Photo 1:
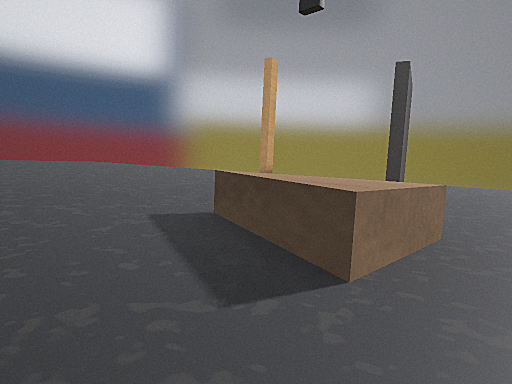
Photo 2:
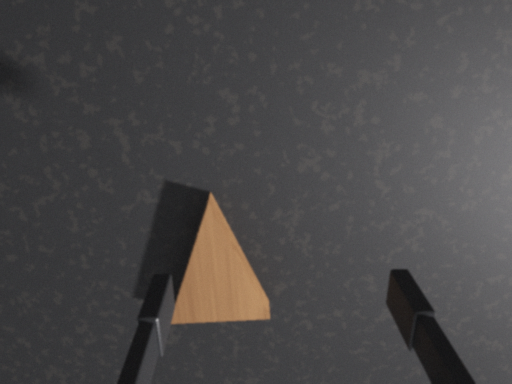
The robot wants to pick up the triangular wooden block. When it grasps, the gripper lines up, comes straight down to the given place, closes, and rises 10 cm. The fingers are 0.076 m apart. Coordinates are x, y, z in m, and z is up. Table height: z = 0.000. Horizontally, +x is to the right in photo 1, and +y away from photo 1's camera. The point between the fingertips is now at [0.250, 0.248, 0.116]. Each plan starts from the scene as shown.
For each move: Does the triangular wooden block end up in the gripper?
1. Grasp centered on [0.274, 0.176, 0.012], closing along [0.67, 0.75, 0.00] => Yes.
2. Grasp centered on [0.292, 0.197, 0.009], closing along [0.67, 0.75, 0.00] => No.
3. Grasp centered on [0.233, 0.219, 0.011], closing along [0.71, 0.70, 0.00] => Yes.
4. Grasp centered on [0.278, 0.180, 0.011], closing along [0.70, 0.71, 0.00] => Yes.
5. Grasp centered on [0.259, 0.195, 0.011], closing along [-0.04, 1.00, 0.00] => No.
